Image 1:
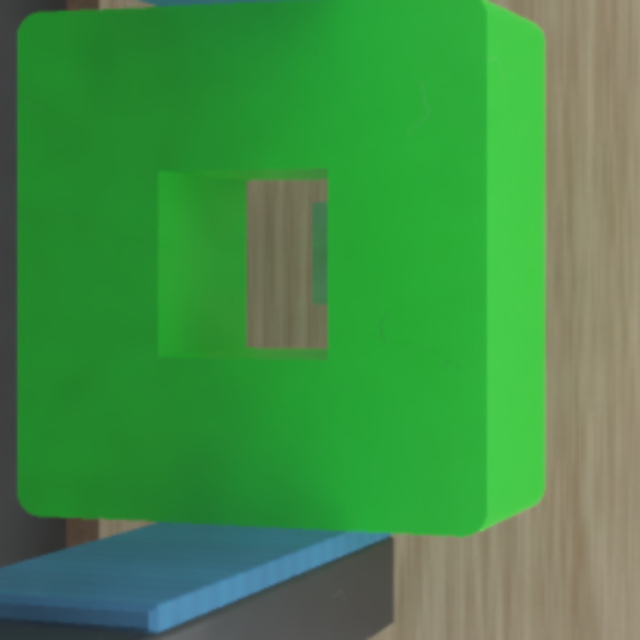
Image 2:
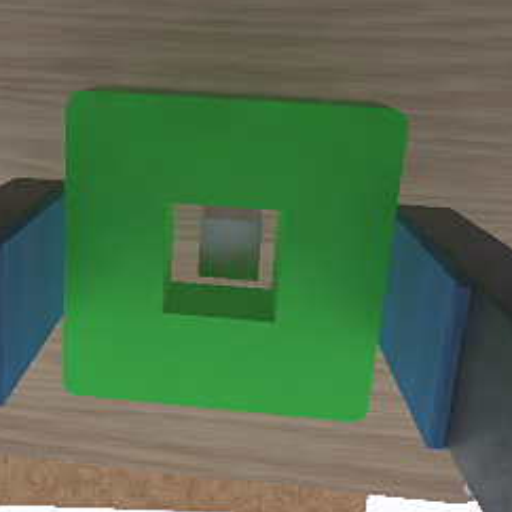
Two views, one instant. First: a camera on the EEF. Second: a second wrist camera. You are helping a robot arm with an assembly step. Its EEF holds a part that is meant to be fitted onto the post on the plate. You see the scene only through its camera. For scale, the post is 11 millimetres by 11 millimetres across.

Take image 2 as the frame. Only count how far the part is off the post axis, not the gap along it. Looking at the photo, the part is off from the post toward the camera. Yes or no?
Yes
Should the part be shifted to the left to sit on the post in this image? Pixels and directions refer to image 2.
No
